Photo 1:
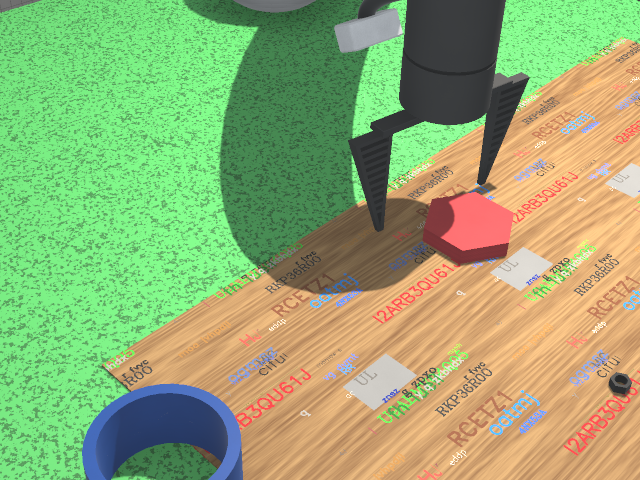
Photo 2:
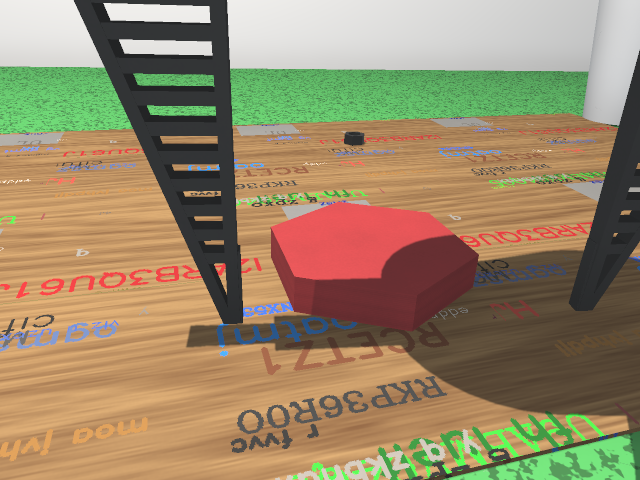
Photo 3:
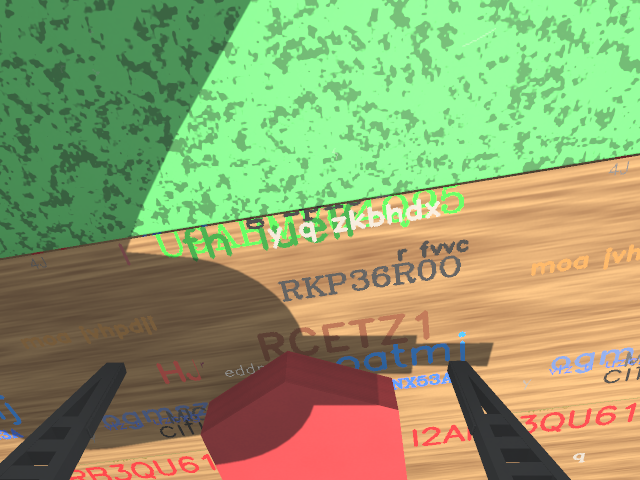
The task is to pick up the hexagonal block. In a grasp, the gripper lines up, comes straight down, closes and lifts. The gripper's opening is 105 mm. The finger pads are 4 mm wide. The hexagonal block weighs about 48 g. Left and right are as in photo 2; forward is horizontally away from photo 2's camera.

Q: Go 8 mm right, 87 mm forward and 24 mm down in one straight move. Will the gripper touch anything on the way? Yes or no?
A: Yes
